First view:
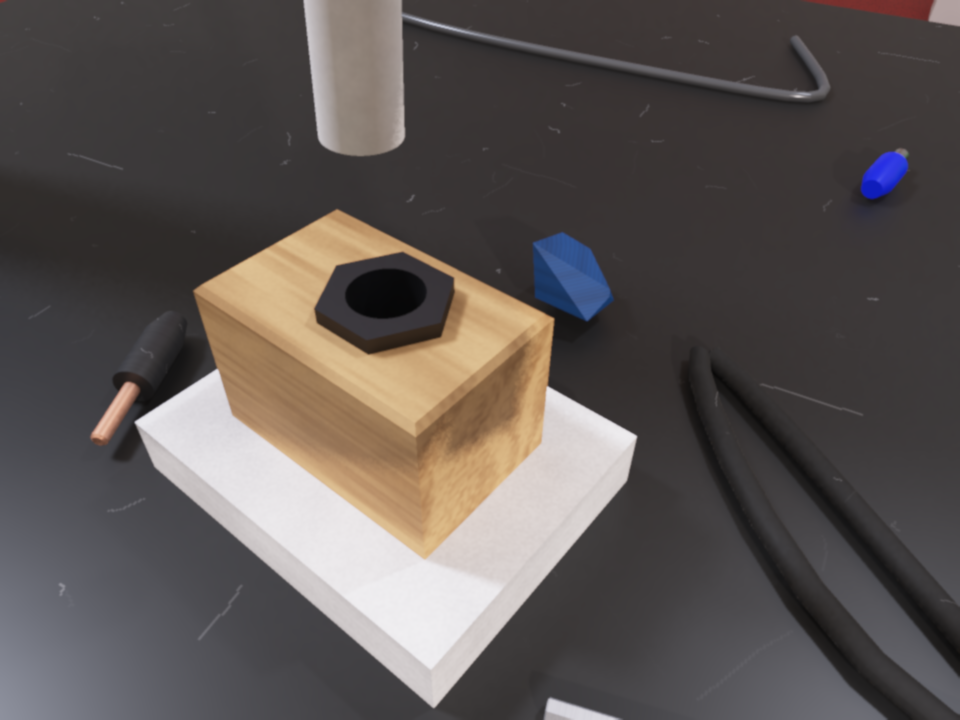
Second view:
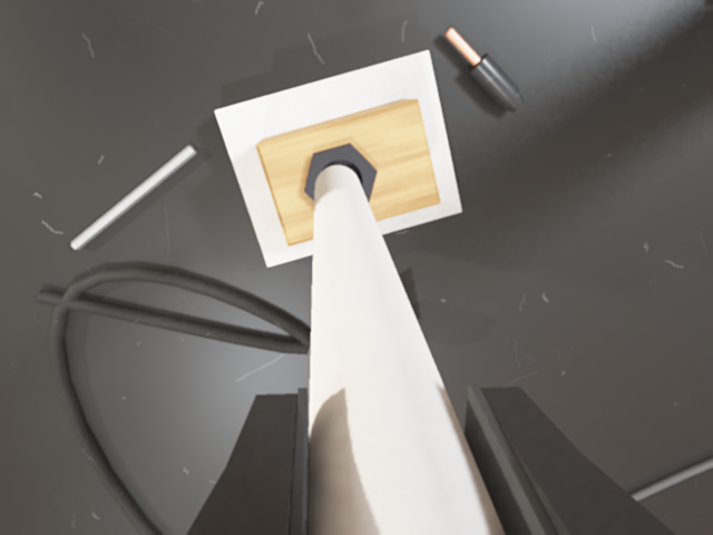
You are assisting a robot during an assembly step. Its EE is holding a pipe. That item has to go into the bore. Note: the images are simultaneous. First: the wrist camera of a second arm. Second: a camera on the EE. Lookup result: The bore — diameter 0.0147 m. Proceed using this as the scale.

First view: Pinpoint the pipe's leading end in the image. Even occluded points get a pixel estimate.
[361, 135]

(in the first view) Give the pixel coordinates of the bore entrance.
[386, 292]

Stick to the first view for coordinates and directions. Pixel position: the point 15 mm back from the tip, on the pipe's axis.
[355, 29]

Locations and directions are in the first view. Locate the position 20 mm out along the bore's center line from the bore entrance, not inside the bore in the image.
[376, 194]

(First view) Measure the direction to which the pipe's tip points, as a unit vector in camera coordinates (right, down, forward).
[-0.05, 0.73, 0.68]

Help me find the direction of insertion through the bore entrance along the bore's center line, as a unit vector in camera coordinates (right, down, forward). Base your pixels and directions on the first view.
[-0.01, 0.73, 0.68]

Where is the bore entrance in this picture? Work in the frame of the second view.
[341, 181]

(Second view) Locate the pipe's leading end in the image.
[337, 187]

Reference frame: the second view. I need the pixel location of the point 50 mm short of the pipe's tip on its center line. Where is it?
[346, 238]

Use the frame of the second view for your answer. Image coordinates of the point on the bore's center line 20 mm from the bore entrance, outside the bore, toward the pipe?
[345, 191]

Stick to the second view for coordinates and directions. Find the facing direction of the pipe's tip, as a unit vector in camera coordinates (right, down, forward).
[-0.07, -0.33, 0.94]

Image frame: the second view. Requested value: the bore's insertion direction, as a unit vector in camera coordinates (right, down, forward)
[-0.09, -0.30, 0.95]

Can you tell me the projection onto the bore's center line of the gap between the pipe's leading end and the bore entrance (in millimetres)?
32.4 mm

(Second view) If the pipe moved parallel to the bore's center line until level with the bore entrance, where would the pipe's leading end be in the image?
[332, 172]

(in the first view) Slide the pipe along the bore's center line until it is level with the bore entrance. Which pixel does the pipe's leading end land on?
[379, 307]

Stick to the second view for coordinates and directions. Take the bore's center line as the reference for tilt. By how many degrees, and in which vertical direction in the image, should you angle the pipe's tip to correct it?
2° down

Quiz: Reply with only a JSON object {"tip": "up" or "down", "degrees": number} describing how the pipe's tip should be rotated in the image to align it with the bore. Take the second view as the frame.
{"tip": "down", "degrees": 2}

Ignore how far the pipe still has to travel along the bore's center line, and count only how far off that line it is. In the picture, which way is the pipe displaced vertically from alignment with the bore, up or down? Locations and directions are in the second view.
Up

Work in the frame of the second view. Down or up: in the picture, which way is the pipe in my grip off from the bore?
up

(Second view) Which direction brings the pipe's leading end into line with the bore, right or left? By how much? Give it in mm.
Right, 3.0 mm

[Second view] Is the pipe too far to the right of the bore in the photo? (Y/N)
N

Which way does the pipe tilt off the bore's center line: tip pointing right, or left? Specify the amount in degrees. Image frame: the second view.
Right, 1°

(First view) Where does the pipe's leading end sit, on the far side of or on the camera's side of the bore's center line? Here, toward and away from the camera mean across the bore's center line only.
Camera's side

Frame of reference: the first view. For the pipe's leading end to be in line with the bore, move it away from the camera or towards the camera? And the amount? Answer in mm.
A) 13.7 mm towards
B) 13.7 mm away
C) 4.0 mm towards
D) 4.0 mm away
D

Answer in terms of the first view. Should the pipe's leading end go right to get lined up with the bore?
Yes

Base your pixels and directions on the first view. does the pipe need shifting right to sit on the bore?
yes
